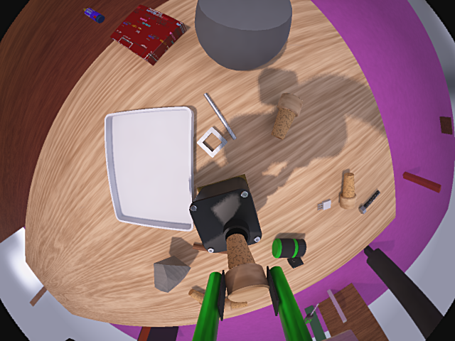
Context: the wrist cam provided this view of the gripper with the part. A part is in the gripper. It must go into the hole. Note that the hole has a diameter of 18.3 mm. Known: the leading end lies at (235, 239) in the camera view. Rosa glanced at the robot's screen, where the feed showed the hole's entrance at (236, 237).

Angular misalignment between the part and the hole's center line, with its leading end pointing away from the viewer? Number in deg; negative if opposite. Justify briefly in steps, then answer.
If it were straight, the part would be seen about 33° from end-on
It's seen about 50° from end-on
Its rear end leans 50 - 33 = 17° away from the viewer, so its leading end points toward the viewer
Final answer: -17

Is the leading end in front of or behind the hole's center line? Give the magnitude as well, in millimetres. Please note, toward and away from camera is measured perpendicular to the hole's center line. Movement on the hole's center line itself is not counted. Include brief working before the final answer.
Leading end at (235, 239), hole at (236, 237)
Gap along the axis ≈ 8.6 mm
Pushed straight in, it lands at (235, 234)
Its miss has a component of 3.4 px toward the viewer
Scale that way ≈ 1.04 px/mm
Offset = 3.4 / 1.04 = 3.3 mm
Final answer: In front, 3.3 mm

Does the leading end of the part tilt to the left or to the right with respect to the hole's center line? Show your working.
Leading end at (235, 239)
30 mm back along its center line: (244, 273)
If it were straight, that would be at (236, 266)
The difference has a component of 7.7 px to the right
At about 1.66 px/mm, that's 7.7 / 1.66 = 4.6 mm
Its rear end leans asin(4.6 / 30) = 9° that way, so its leading end points to the left
Final answer: Left

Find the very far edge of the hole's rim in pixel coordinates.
(236, 246)

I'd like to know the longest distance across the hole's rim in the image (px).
23 px

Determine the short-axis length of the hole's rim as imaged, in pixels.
19 px

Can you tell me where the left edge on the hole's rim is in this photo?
(225, 237)

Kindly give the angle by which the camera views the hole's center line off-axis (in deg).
32°

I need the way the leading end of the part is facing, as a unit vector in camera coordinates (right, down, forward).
[-0.15, -0.41, 0.90]

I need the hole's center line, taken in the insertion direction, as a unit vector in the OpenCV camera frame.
[0.03, -0.15, 0.99]

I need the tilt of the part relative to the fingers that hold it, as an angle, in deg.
26°

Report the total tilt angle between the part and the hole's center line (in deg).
19°
